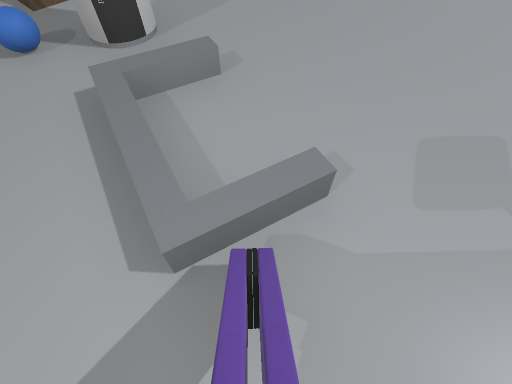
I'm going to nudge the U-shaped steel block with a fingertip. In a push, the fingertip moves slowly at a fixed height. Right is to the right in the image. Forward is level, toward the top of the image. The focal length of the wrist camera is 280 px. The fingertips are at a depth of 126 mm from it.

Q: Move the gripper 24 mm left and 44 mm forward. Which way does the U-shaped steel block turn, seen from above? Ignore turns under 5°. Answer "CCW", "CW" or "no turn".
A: no turn

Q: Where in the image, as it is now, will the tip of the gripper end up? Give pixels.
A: (208, 192)

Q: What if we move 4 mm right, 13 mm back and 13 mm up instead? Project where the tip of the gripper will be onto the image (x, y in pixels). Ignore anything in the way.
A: (263, 293)

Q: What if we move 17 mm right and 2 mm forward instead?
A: (289, 268)
